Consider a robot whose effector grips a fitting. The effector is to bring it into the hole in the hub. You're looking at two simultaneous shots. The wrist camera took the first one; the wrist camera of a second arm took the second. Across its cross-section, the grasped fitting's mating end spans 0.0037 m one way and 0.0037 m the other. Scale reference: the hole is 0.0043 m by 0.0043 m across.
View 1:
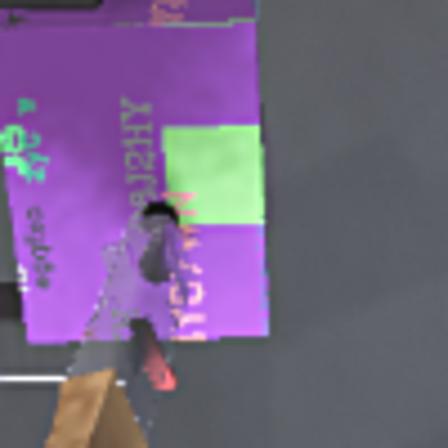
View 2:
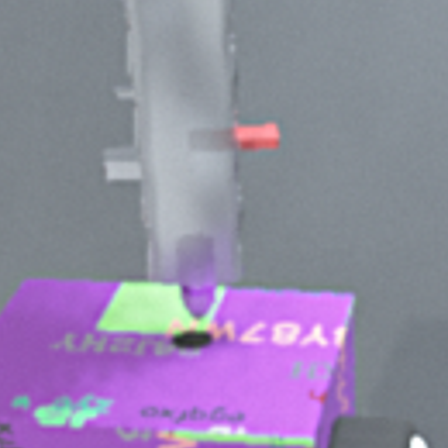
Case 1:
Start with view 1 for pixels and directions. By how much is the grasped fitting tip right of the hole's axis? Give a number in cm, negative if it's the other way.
+0.12
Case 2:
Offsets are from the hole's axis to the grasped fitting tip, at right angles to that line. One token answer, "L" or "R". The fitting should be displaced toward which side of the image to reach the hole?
L
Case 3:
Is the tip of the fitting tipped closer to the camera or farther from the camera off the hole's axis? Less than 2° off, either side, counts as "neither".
Closer
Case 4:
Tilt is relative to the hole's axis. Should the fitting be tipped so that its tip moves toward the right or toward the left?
Its tip should move toward the left.
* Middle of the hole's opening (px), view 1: (159, 218)
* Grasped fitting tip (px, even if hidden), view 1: (168, 232)
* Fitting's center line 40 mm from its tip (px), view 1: (102, 422)
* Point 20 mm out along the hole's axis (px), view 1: (151, 294)
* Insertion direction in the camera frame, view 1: [-0.05, -0.59, 0.80]
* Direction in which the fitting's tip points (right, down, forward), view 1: [0.08, -0.63, 0.77]
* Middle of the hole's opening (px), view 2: (192, 339)
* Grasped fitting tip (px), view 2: (199, 314)
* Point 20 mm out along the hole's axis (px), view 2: (175, 158)
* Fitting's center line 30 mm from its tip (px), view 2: (181, 42)
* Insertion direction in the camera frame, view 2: [-0.01, 0.84, 0.54]
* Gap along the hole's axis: 0.24 cm
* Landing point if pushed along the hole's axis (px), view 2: (201, 335)
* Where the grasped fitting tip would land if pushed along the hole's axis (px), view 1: (169, 223)
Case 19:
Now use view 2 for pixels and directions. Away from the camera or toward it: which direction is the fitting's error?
Away from the camera.
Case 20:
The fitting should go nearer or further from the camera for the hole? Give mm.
Nearer, 0.9 mm.
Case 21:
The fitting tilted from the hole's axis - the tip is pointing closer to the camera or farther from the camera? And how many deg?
Farther, 8°
